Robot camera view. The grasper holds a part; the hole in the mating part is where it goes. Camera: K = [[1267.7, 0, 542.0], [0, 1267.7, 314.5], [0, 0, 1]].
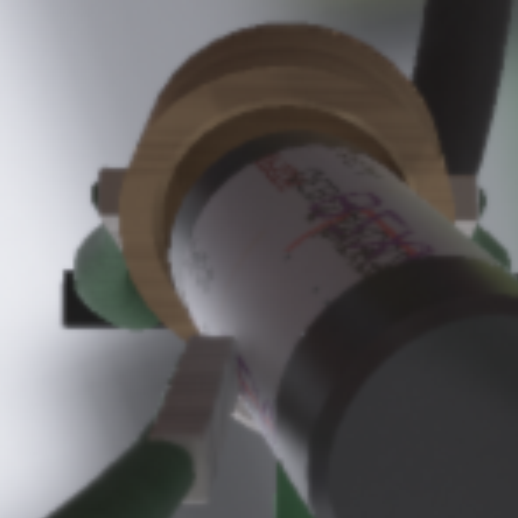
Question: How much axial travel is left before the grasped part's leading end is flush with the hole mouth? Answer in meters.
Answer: 0.012 m
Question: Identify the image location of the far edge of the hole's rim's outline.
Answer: (283, 340)
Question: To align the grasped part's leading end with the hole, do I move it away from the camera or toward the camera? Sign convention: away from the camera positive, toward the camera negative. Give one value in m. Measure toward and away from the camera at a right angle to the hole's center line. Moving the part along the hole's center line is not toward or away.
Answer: 0.003
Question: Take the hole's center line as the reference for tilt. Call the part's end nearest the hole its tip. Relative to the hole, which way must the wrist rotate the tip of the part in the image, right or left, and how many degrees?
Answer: Right, 18 degrees
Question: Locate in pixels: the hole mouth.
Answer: (290, 229)
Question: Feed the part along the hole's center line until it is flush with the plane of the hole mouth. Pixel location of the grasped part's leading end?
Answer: (289, 216)
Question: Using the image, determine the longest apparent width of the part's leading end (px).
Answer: 216 px
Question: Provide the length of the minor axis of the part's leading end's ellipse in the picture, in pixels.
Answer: 193 px
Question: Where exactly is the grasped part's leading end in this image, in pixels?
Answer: (288, 242)
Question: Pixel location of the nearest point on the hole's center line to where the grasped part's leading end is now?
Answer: (289, 255)
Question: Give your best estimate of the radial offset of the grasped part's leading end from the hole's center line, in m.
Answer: 0.003 m
